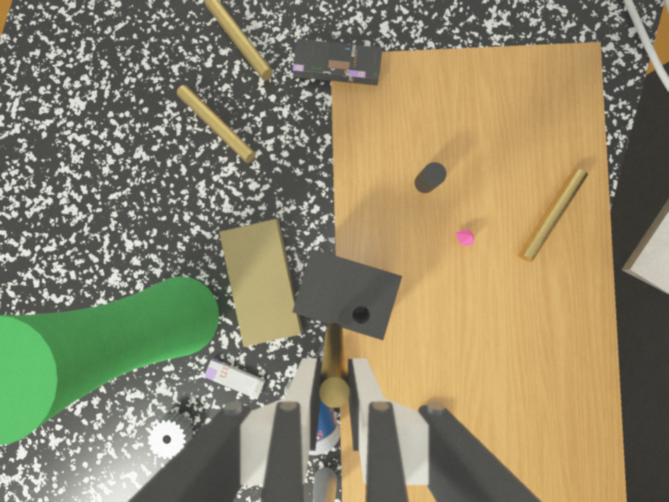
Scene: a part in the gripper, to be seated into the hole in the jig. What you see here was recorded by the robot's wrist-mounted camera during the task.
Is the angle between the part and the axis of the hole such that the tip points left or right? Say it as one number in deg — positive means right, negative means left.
-2
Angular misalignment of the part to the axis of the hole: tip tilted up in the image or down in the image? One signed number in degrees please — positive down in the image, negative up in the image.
-2
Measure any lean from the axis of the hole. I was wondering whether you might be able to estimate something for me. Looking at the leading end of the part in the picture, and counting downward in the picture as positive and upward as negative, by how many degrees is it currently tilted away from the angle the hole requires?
-2°
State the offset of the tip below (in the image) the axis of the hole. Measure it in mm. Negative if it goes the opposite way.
9.5
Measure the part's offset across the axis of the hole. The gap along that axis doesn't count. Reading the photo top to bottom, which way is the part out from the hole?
Toward the bottom
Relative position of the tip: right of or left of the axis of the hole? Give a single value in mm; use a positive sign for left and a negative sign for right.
17.9
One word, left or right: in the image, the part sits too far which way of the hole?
left
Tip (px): (334,331)
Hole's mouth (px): (361,315)
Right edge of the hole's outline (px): (370,315)
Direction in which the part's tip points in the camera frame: [0.00, 0.00, 1.00]
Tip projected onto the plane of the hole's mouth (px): (334,329)
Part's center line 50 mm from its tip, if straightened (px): (331,357)
